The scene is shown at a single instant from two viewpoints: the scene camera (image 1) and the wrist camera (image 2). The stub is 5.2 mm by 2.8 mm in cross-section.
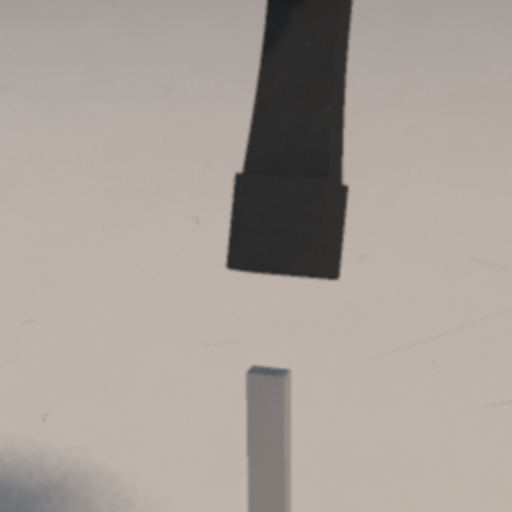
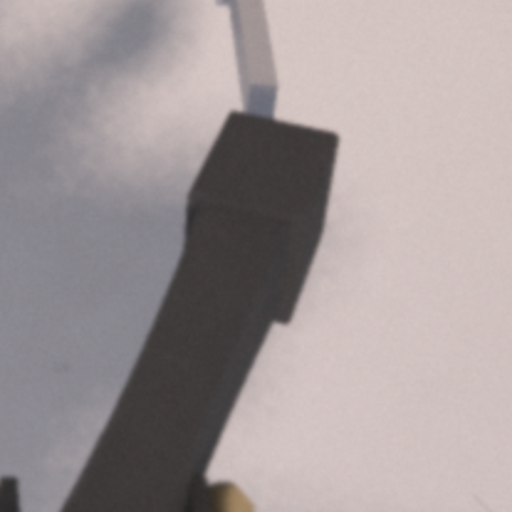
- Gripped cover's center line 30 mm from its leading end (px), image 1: (306, 37)
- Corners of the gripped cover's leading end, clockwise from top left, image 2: (229, 106), (341, 131), (322, 239), (219, 214)
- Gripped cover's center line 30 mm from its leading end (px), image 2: (174, 413)
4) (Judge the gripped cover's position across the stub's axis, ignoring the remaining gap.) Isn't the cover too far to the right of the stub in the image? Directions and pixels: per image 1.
Yes
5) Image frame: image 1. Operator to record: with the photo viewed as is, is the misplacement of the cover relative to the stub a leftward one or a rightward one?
Rightward
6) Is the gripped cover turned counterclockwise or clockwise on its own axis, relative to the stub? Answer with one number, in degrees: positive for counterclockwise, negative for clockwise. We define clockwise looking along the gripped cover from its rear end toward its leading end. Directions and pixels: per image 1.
0
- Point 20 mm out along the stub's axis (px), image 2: (282, 240)
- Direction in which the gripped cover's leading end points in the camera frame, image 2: [0.35, -0.67, 0.66]
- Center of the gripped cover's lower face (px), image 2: (277, 174)
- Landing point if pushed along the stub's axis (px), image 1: (283, 372)
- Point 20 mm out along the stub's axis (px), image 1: (266, 223)
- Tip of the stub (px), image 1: (268, 371)
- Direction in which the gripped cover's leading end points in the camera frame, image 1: [-0.09, 0.99, 0.06]
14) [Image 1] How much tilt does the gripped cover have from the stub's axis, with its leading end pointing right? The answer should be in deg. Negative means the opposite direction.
-6
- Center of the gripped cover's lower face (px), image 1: (283, 275)
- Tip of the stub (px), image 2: (261, 106)
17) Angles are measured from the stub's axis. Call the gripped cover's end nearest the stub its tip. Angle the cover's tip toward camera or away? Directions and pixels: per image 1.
away
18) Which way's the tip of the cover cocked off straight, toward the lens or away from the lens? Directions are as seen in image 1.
Toward
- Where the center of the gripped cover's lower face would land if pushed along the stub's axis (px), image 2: (263, 89)
